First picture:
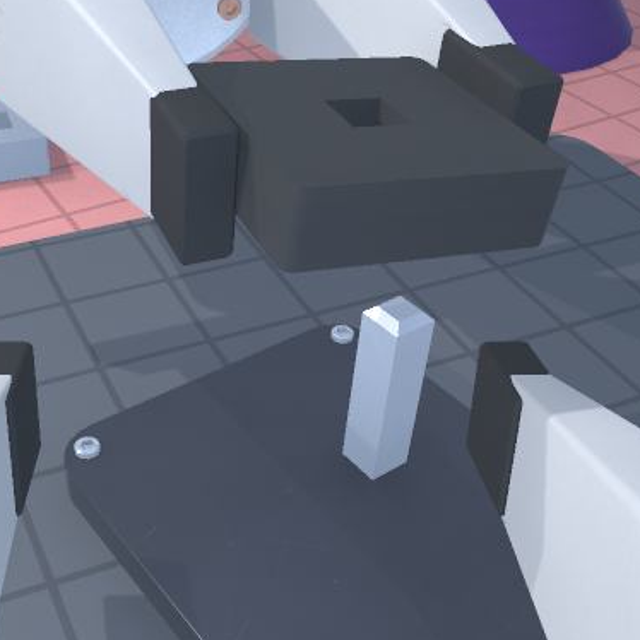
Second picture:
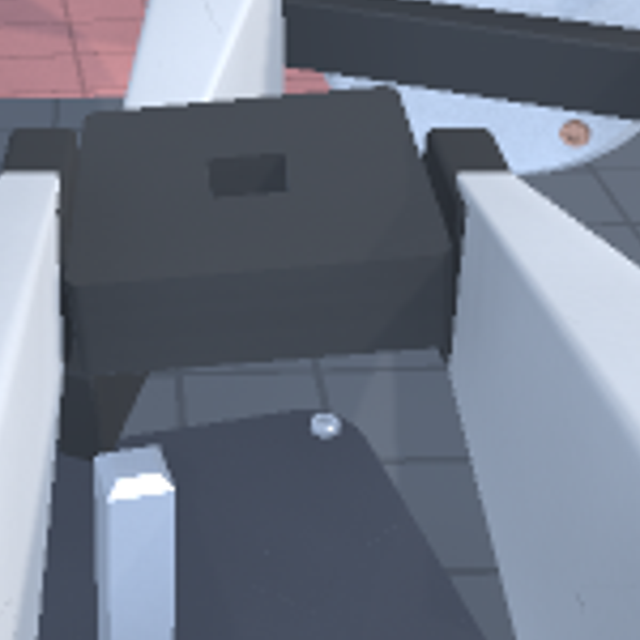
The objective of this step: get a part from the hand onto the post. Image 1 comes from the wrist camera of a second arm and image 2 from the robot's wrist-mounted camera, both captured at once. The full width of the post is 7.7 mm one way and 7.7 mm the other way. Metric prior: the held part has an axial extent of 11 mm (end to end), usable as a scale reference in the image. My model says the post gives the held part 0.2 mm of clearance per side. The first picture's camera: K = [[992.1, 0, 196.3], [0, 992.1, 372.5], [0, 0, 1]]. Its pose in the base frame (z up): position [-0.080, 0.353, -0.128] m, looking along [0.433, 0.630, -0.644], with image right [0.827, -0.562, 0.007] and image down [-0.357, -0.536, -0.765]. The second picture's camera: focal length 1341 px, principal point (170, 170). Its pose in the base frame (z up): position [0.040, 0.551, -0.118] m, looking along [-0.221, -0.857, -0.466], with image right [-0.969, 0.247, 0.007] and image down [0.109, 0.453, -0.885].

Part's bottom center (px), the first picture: (350, 190)
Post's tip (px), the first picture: (399, 308)
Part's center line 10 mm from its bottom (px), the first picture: (366, 117)
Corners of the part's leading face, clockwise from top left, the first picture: (175, 139), (402, 127), (546, 247), (281, 275)
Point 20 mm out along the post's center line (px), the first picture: (420, 192)
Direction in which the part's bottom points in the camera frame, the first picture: [-0.10, 0.80, 0.60]
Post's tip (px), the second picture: (133, 463)
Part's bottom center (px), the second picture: (254, 261)
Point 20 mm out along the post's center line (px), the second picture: (132, 315)
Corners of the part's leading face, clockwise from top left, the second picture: (96, 192), (398, 165), (454, 348), (78, 379)
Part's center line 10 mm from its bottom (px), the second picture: (248, 180)
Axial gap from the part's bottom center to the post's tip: 25 mm
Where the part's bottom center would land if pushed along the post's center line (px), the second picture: (247, 443)
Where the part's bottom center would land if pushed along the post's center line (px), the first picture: (332, 339)
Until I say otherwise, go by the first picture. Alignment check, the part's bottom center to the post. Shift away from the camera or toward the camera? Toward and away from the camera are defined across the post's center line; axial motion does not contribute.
Away
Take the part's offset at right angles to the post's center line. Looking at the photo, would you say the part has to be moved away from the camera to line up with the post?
Yes
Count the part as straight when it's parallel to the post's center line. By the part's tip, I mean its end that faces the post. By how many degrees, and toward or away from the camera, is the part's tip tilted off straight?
4 degrees, toward the camera.
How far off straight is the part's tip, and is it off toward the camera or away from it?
4°, toward the camera
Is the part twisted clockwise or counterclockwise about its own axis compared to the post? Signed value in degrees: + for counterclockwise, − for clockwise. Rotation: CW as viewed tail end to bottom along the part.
-14
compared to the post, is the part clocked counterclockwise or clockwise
clockwise
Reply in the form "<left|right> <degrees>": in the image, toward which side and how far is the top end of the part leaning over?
right 5
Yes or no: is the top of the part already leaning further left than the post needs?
no
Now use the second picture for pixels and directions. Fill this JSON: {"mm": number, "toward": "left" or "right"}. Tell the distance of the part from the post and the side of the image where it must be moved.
{"mm": 13, "toward": "left"}
